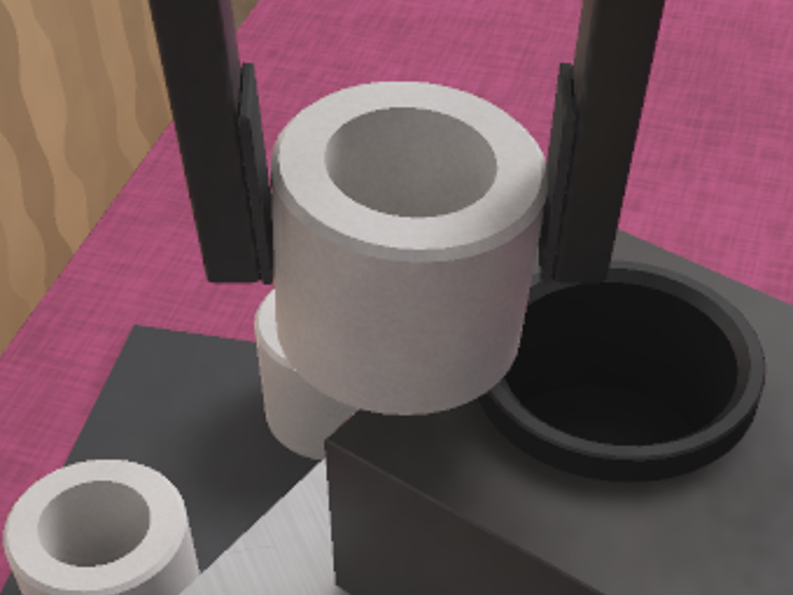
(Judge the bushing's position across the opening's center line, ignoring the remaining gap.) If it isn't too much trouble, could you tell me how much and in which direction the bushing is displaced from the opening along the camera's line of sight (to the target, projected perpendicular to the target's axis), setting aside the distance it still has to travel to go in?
4.9 mm toward the camera

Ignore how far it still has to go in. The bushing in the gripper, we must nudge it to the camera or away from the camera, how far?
Away from the camera, 4.9 mm.

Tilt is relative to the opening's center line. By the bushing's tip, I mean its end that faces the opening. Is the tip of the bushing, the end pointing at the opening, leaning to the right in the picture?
No

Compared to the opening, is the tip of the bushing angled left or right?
Left.

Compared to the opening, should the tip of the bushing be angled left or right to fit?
Right.

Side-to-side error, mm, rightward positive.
-32.0 mm

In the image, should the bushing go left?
No

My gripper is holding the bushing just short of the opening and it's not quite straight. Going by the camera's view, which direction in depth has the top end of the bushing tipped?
Toward the camera
